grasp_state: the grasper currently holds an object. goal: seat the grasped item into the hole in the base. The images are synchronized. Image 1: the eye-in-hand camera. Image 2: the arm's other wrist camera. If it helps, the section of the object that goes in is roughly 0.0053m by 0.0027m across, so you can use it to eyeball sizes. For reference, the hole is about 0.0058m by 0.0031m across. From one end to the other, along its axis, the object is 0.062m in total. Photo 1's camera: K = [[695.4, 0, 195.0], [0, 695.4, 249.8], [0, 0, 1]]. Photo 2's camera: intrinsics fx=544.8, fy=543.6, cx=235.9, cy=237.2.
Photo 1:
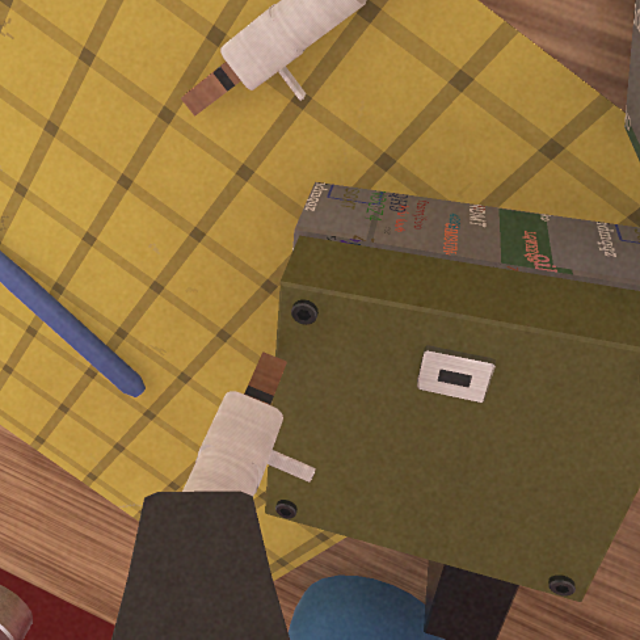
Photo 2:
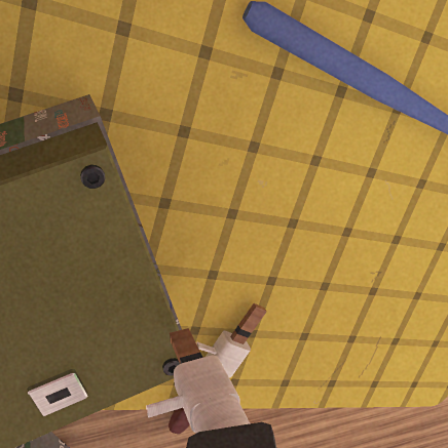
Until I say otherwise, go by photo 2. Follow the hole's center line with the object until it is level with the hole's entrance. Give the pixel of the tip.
(178, 331)
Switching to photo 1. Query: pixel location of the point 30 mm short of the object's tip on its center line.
(227, 471)
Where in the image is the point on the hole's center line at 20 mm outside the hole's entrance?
(450, 457)
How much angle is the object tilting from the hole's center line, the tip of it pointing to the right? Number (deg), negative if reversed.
1
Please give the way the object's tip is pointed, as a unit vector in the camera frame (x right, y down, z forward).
[0.35, -0.51, 0.79]
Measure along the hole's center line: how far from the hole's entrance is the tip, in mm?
1 mm
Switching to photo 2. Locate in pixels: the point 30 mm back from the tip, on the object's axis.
(215, 413)
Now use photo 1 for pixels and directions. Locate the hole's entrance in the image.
(454, 378)
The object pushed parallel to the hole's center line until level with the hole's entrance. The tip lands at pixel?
(274, 357)
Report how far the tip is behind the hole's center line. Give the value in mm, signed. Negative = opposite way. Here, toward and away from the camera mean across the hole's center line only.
6
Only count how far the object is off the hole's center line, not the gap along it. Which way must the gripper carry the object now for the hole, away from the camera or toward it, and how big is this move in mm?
Toward the camera, 6 mm.
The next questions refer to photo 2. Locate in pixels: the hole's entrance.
(58, 395)
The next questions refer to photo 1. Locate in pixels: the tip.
(273, 360)
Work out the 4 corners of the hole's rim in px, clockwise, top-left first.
(440, 368), (472, 375), (469, 387), (437, 381)
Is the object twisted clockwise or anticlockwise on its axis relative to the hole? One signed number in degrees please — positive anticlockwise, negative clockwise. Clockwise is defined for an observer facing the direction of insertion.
-12
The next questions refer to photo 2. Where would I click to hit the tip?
(179, 334)
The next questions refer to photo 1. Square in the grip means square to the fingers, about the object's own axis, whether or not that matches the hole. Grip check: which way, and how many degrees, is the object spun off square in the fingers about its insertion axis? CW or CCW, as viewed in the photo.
CW 12°
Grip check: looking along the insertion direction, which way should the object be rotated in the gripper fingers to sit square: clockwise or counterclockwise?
Counterclockwise
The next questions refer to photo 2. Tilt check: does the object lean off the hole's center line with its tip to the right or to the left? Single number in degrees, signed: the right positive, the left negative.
-1
